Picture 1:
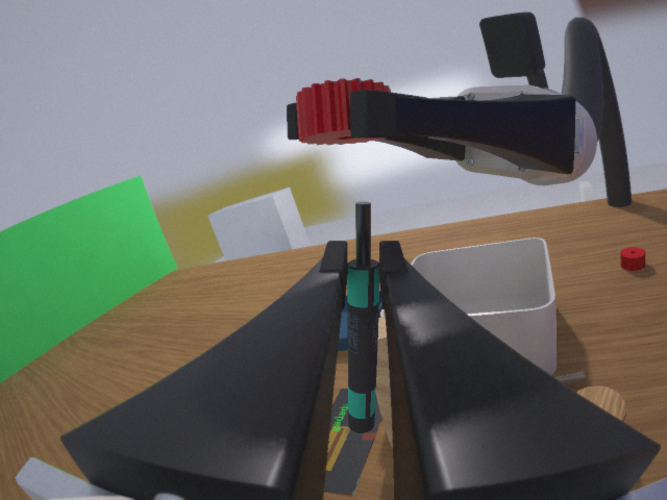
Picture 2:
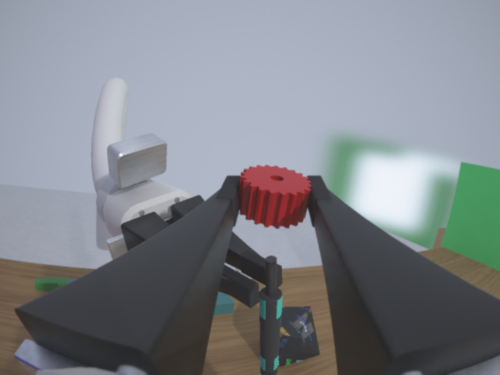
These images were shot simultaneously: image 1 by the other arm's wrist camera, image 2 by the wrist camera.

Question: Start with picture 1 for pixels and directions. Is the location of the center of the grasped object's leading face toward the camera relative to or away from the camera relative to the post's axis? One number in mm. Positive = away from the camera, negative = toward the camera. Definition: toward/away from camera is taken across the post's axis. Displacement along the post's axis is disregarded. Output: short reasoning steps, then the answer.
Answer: Picture 1: leading end at (346, 137), post at (363, 202)
Picture 2: leading end at (271, 209), post at (271, 258)
Let g be the gap along the axis, d the offset away from picture 1's camera, and s the offset to the right in picture 1
s ≈ -5.6 mm
In picture 1 it looks 23.2 mm out along the axis: 0.98 g + 0.18 d = 23.2
In picture 2 it looks 0.0 mm across the axis (right is positive): 0.78 d - 0.63 s = 0.0
Solving: g = 24.5 mm, d = -4.5 mm
=> -4.5

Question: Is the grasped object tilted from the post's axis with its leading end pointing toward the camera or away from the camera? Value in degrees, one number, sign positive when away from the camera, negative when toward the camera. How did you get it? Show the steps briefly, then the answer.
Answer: If it were straight, the grasped object would be seen about 90° from end-on
It's seen about 99° from end-on
Its back end leans 99 - 90 = 9° away from the camera, so its leading end points toward the camera
=> -9

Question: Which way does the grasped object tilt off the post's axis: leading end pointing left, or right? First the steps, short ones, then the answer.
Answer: Leading end at (346, 137)
10 mm back along its center line: (344, 110)
If it were straight, that would be at (346, 110)
The difference has a component of 1.5 px left
At about 2.83 px/mm, that's 1.5 / 2.83 = 0.5 mm
Its back end leans asin(0.5 / 10) = 3° that way, so its leading end points right
=> Right

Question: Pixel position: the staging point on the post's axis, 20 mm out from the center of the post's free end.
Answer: (362, 149)

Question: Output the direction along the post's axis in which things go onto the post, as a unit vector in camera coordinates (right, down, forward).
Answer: [0.03, 0.95, 0.30]

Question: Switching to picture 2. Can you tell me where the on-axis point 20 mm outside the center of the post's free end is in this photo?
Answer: (271, 224)

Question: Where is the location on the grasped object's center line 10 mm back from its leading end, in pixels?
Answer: (274, 191)

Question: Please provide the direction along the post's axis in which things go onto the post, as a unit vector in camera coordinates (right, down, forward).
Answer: [0.03, 0.93, 0.36]

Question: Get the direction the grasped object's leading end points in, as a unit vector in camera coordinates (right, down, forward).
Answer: [-0.12, 0.90, 0.42]

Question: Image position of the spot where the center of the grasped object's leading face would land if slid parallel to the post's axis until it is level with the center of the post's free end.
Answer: (271, 250)

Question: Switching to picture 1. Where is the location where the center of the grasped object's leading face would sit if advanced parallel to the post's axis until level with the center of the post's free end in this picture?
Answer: (348, 205)
